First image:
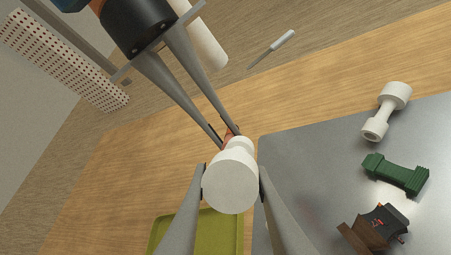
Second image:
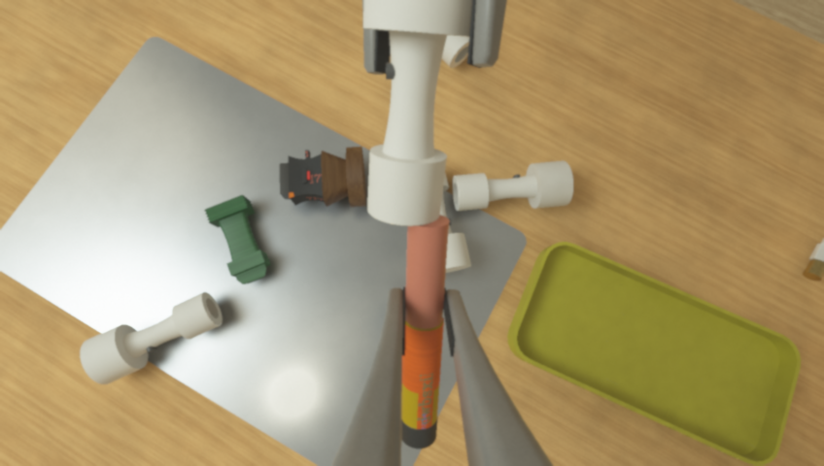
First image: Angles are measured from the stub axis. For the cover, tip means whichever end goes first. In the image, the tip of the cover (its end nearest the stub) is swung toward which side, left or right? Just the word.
right

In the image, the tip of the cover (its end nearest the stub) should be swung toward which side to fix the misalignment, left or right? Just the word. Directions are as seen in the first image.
left

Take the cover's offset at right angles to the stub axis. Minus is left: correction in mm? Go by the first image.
-9.8 mm

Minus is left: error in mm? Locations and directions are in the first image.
9.8 mm

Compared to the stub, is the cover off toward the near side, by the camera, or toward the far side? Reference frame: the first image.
Toward the near side, 2.0 mm.

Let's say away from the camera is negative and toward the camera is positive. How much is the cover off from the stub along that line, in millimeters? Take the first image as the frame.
+2.0 mm
